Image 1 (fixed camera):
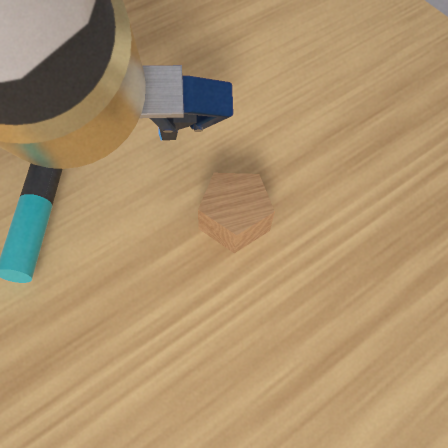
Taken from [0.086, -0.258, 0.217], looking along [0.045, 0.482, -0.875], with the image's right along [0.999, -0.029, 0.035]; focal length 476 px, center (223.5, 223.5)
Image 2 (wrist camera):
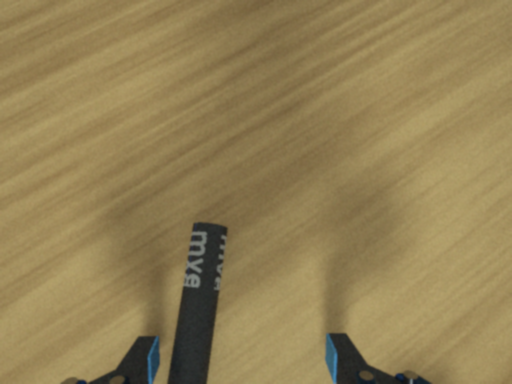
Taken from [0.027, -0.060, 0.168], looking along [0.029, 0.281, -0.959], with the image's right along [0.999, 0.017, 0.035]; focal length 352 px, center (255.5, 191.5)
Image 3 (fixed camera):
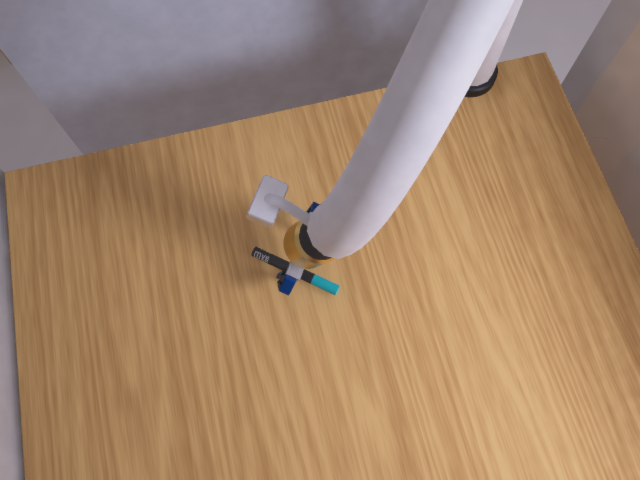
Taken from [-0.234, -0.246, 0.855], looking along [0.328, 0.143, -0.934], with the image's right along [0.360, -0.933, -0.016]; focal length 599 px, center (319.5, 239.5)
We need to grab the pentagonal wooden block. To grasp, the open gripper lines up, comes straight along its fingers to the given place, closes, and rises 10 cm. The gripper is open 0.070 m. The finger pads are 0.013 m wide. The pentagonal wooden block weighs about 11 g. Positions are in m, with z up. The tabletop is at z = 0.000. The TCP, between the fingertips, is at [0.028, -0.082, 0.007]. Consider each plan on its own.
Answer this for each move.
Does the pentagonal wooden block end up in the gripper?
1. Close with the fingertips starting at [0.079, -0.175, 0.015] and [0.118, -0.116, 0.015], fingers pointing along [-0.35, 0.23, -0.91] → Yes.
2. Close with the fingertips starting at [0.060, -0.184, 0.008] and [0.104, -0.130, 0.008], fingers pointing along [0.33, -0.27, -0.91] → No.
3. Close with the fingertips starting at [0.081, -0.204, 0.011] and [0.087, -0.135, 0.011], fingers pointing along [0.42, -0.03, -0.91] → No.
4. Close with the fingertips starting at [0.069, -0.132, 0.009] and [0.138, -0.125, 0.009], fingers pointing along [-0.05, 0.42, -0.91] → Yes.
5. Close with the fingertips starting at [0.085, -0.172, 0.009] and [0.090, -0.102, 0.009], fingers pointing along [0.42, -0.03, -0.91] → Yes.
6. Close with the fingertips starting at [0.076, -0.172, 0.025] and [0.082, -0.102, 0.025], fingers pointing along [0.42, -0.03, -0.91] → No.
